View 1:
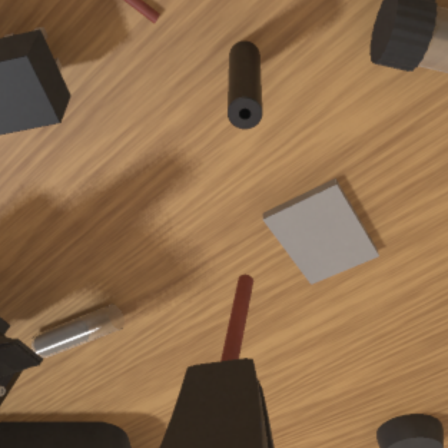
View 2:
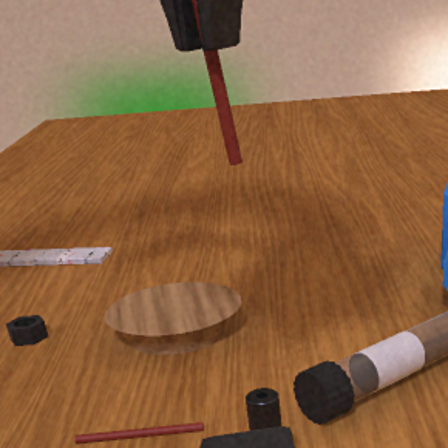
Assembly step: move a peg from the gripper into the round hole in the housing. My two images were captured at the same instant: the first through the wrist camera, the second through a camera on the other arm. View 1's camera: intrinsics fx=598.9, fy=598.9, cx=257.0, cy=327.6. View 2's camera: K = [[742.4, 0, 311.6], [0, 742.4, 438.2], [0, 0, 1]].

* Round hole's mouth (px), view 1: (244, 114)
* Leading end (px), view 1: (245, 280)
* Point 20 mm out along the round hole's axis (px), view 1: (245, 146)
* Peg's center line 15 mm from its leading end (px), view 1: (237, 323)
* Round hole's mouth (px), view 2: (261, 395)
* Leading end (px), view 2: (235, 162)
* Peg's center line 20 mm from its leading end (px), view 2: (220, 92)
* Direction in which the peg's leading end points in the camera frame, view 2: [0.16, 0.77, 0.61]
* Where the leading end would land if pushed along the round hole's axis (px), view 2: (262, 395)
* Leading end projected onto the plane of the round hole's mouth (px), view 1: (245, 114)
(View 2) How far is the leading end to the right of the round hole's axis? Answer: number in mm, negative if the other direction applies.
0
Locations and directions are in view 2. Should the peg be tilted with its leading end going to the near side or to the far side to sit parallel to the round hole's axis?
Near side
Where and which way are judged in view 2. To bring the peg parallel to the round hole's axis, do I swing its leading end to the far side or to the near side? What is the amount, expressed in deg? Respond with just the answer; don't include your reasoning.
5° to the near side
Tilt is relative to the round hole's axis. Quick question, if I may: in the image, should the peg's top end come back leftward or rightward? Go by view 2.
It should come back 7° rightward.
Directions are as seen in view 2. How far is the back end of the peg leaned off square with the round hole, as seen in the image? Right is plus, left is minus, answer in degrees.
-7°
